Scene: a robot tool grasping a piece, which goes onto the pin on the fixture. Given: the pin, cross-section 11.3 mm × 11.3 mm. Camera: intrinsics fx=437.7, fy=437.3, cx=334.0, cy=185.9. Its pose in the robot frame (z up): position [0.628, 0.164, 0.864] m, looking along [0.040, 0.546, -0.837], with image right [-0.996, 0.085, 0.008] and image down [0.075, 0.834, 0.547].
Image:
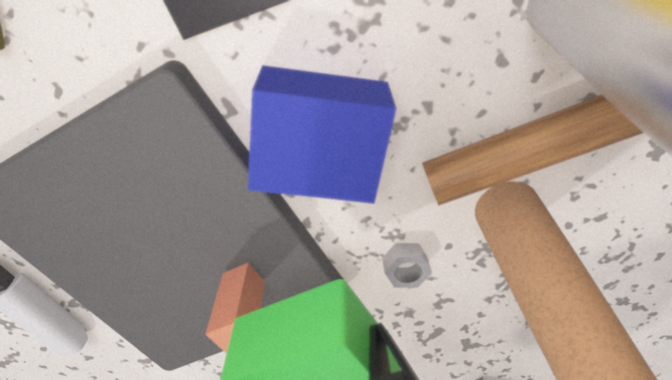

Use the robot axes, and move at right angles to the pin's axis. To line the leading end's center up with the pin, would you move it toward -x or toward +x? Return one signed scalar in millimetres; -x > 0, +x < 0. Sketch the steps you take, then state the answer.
Move to the right ≈ -27.2 mm, along [-0.97, 0.24, 0.00]
Move away from the viewer ≈ 11.7 mm, along [0.24, 0.97, 0.00]
x: -27.2 × -0.97 + 11.7 × 0.24 = 29.2 mm
So: -29.2
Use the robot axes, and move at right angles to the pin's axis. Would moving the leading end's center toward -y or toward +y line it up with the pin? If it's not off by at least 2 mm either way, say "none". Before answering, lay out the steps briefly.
Move to the right ≈ -27.2 mm, along [-0.97, 0.24, 0.00]
Move away from the viewer ≈ 11.7 mm, along [0.24, 0.97, 0.00]
y: -27.2 × 0.24 + 11.7 × 0.97 = 4.8 mm
So: +y
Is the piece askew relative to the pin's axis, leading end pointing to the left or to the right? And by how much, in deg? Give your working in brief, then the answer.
Leading end at [318, 335]
10 mm back along its center line: [316, 364]
If it were straight, that would be at [317, 364]
The difference has a component of 0.5 px to the left
At about 3.47 px/mm, that's 0.5 / 3.47 = 0.1 mm
Its tail end leans asin(0.1 / 10) = 1° that way, so its leading end points to the right
So: 1 degree right
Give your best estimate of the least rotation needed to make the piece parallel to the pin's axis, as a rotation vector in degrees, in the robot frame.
[1, -1, 0]
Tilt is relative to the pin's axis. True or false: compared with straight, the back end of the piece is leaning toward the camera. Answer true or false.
false
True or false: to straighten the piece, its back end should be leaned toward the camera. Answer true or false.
true
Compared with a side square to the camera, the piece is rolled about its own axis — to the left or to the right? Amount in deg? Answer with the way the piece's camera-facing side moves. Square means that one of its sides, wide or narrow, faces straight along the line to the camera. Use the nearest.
32 degrees left
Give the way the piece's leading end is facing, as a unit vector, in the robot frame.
[-0.02, -0.02, -1.00]
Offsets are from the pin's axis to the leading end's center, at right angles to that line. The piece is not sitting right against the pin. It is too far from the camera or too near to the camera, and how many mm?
Too near to the camera, by 11.7 mm.
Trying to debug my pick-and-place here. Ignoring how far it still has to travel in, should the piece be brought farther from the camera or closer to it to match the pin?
Farther
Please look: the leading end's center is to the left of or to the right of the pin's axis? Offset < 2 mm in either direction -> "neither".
right
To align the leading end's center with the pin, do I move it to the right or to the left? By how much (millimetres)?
27.2 mm left
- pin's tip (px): [229, 342]
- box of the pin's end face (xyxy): [210, 330, 248, 353]
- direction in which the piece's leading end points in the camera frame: [0.01, -0.57, 0.82]
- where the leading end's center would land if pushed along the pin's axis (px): [318, 327]
